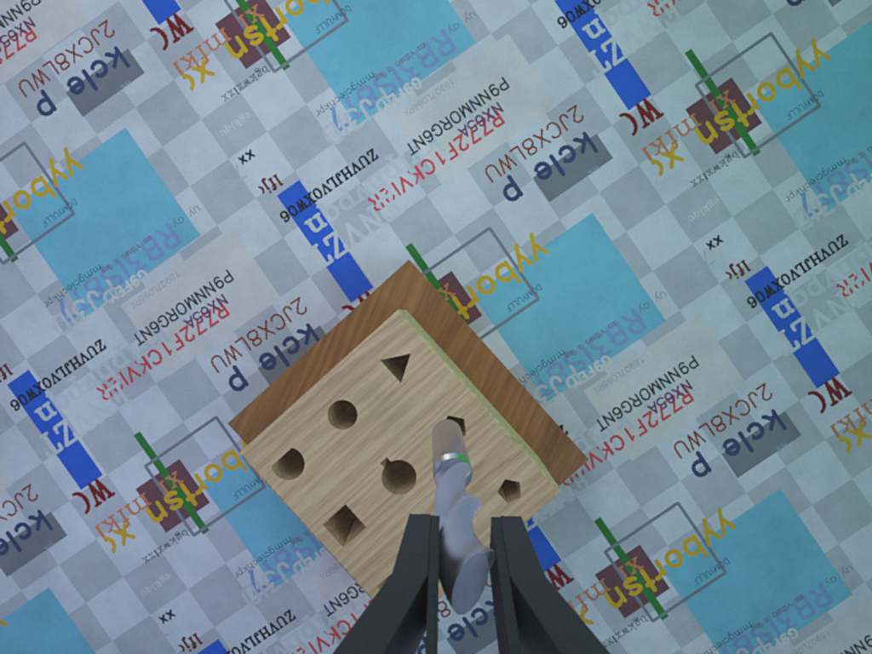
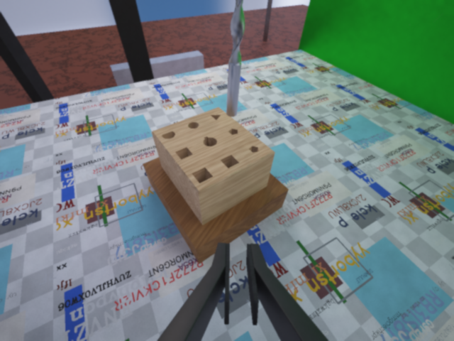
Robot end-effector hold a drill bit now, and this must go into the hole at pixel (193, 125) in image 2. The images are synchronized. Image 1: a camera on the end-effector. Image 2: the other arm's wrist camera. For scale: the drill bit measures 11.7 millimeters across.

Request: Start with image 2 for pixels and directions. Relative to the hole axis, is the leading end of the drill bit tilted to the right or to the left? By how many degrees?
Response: 1 degree left
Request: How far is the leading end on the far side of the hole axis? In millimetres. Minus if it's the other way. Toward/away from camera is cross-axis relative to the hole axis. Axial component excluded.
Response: -11.4
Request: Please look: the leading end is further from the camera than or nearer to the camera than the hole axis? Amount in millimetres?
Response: 11.4 mm nearer
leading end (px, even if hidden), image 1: (446, 433)
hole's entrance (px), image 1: (342, 414)
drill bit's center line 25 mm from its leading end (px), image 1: (449, 449)
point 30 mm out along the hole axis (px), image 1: (328, 429)
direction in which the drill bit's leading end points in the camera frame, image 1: [-0.01, -0.03, 1.00]
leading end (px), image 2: (231, 114)
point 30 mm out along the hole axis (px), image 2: (190, 102)
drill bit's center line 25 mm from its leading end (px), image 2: (233, 92)
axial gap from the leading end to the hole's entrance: 20.8 mm
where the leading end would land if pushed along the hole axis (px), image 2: (230, 130)
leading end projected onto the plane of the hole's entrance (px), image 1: (446, 423)
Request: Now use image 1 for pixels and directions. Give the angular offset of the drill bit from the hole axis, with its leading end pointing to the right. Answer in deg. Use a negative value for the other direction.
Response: -1
